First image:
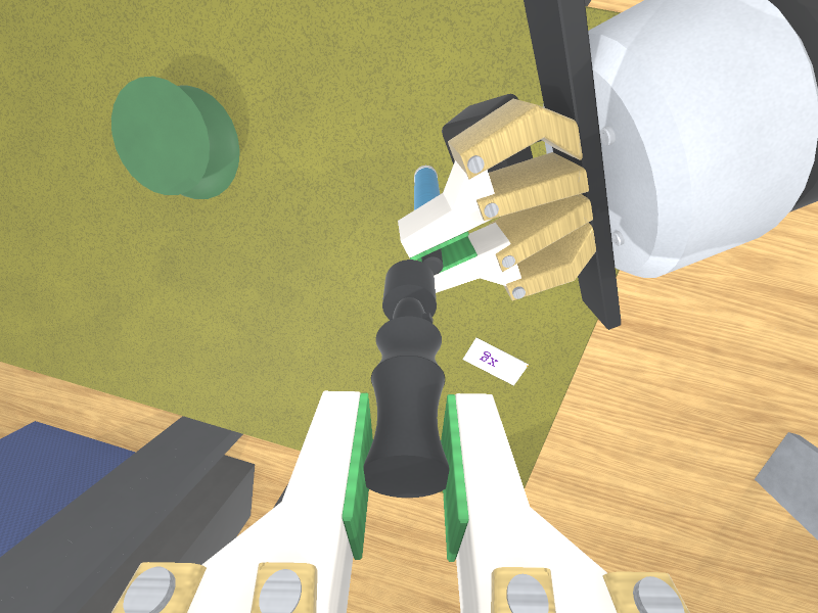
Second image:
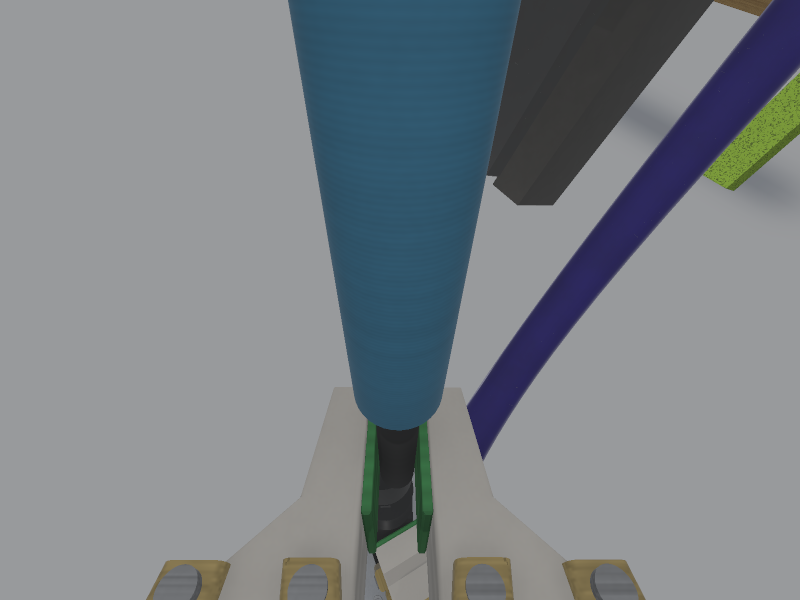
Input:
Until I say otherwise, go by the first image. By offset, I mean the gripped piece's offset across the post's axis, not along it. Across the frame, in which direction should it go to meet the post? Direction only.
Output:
right

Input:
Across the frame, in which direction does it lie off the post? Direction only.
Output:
left

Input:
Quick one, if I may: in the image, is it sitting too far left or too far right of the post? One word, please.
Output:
left

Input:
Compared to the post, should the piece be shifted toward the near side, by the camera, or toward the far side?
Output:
Toward the far side, 0.9 mm.

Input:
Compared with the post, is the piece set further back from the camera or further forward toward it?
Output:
Further forward
